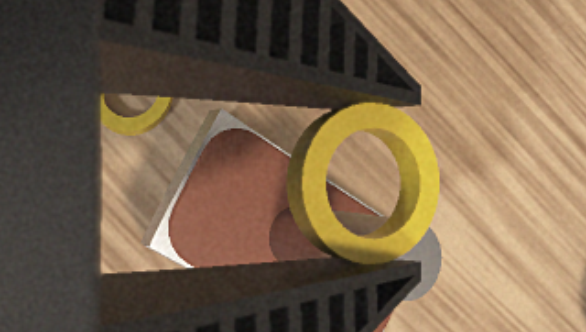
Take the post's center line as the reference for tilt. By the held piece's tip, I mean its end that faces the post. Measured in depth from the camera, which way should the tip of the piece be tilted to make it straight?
Toward the camera
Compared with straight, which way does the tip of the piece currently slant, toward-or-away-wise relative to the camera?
Away from the camera
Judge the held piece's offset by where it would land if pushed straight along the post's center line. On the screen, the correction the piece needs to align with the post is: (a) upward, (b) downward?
(b) downward
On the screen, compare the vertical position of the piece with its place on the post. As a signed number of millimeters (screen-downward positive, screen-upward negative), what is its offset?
-13.8 mm
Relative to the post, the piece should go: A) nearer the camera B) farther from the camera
B
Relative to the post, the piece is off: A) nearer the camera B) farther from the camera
A
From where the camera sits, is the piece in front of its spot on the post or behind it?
in front
